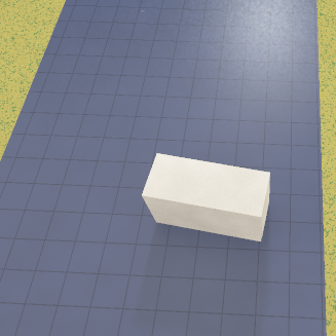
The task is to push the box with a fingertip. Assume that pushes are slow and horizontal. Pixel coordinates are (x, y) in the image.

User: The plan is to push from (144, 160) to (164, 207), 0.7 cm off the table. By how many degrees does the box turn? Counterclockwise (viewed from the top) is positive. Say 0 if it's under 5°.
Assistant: 18
